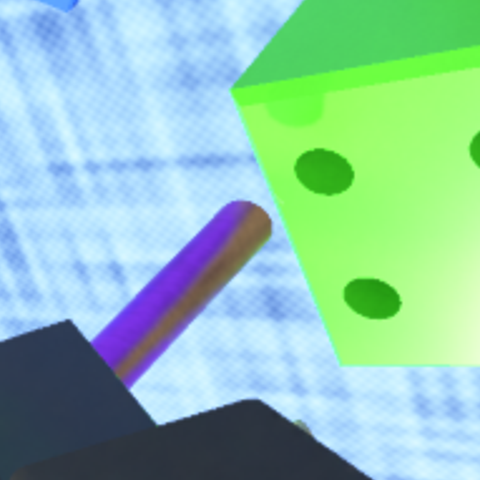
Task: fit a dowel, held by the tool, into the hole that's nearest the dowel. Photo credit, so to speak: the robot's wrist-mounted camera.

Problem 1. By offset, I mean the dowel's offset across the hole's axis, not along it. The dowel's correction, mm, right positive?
4.0 mm
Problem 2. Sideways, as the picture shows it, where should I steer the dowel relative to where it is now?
Further right
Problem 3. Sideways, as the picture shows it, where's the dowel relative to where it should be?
Too far left
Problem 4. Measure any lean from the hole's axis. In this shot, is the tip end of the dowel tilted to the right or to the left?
It's tilted to the right.
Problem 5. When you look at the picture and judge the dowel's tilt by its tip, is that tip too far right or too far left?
The tip is too far right.
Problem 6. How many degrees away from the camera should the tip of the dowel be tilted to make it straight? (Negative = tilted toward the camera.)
-6°
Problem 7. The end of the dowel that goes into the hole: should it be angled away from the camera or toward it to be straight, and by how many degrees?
Toward the camera, 6°
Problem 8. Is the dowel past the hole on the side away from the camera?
Yes
